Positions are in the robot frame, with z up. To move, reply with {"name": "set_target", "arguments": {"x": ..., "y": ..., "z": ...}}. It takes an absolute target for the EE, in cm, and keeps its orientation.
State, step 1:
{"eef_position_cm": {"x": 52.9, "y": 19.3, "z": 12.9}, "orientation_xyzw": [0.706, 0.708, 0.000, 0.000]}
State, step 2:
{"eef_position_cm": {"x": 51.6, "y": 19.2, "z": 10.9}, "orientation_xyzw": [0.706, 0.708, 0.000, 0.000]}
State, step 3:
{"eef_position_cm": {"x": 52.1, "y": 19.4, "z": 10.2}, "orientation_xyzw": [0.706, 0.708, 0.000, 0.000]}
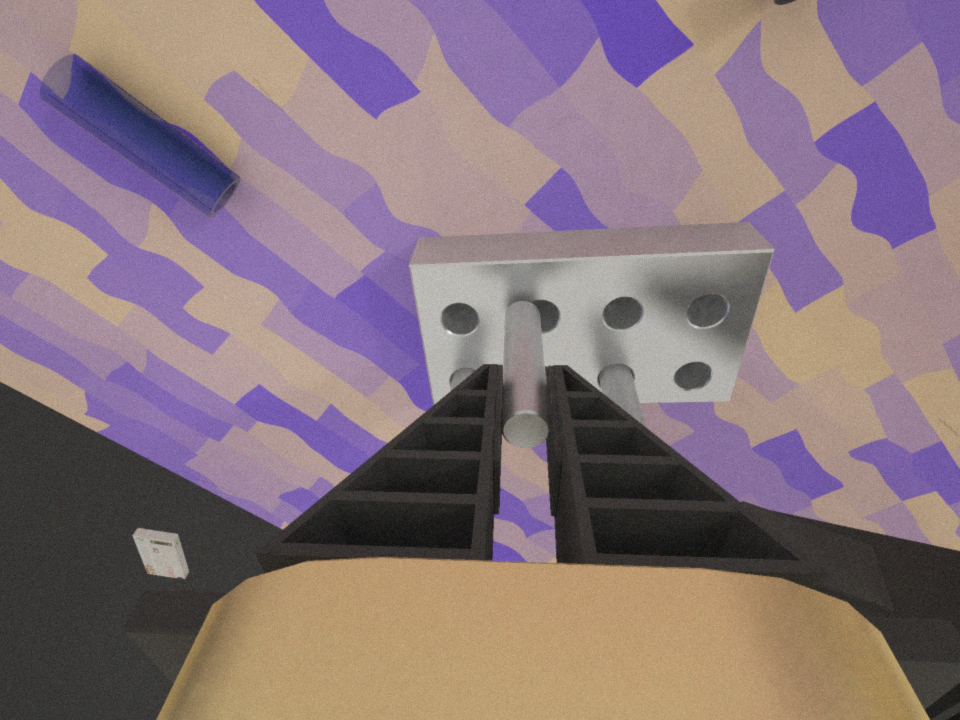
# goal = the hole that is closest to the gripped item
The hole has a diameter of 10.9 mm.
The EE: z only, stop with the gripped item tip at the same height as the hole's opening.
{"name": "set_target", "arguments": {"x": 52.1, "y": 19.4, "z": 10.0}}
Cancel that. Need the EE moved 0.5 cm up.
{"name": "set_target", "arguments": {"x": 52.1, "y": 19.4, "z": 10.7}}
